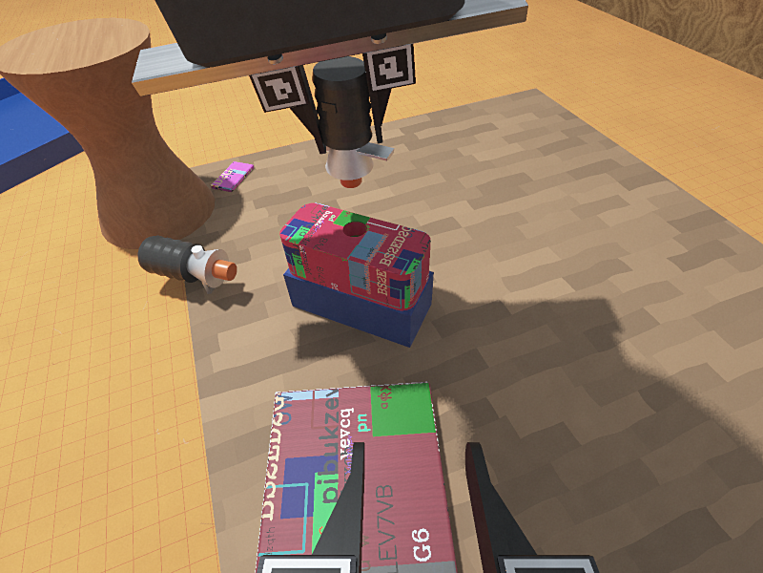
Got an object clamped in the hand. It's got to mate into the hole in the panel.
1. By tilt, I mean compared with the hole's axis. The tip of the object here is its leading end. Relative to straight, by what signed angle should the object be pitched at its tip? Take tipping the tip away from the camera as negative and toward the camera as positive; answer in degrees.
+2.9°
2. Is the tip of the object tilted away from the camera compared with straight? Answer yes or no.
yes
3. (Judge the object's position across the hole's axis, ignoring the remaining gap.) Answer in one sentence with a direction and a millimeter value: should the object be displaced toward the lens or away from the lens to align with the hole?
It should be displaced 12.7 mm toward the lens.
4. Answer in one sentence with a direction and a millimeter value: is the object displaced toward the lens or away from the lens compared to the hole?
It is displaced 12.7 mm away from the lens.
